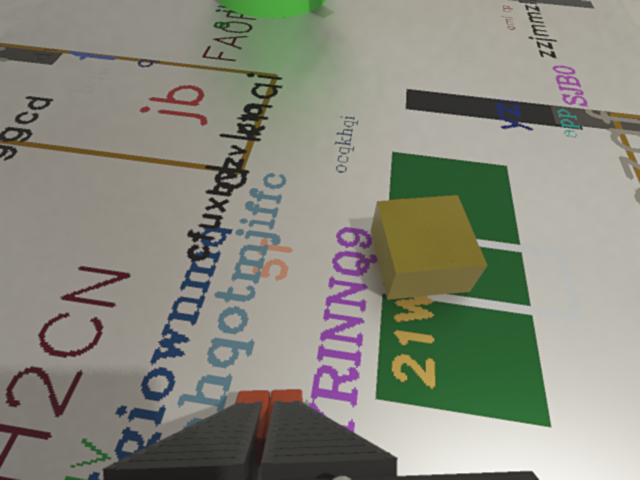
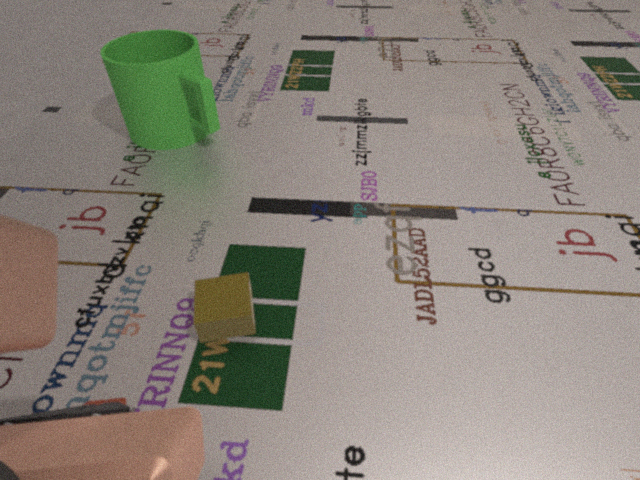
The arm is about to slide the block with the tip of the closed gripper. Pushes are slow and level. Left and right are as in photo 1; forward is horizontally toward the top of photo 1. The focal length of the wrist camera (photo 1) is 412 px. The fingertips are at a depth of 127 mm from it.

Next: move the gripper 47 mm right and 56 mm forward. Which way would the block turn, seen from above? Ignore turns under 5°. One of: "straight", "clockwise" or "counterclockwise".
straight

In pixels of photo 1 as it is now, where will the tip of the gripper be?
[401, 253]
